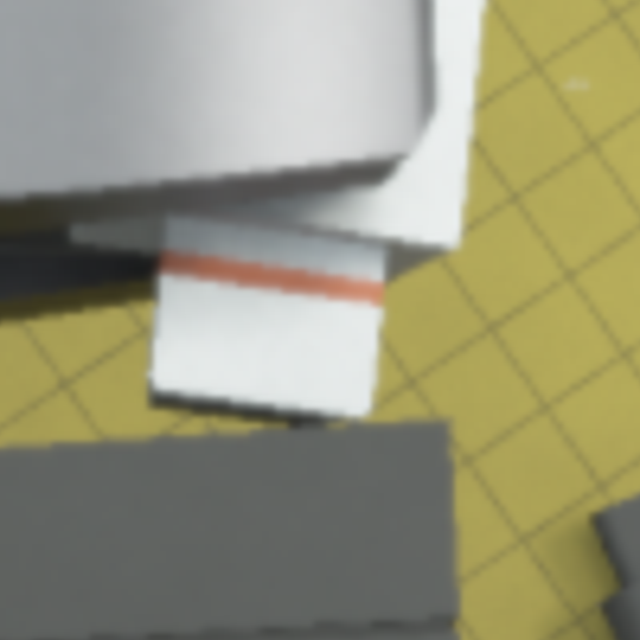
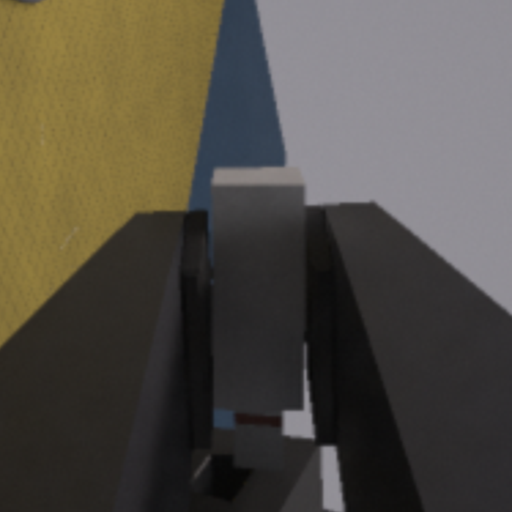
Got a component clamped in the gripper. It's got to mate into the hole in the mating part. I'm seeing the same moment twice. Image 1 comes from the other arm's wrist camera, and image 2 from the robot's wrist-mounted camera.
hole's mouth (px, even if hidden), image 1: (199, 463)
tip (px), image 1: (242, 410)
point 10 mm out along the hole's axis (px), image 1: (188, 236)
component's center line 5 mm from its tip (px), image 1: (253, 294)
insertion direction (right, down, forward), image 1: [0.05, 1.00, -0.01]
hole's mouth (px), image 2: (222, 474)
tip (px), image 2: (257, 455)
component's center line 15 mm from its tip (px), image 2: (257, 314)
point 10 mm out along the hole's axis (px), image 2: (218, 386)
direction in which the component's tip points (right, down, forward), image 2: [0.02, 0.98, 0.19]
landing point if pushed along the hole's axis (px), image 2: (258, 469)
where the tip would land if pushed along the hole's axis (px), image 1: (244, 448)
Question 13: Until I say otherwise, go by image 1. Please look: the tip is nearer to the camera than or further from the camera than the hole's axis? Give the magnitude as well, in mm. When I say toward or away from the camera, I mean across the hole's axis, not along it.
3.2 mm nearer
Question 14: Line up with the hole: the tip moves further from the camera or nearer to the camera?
further
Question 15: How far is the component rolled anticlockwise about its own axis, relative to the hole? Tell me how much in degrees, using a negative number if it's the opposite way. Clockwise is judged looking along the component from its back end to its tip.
18
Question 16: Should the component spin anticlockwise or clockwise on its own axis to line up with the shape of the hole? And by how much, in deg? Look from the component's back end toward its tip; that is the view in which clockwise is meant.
18° clockwise
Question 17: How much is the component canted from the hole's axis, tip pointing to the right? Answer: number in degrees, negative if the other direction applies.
-8
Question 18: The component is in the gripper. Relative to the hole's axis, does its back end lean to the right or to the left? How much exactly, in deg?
8° right
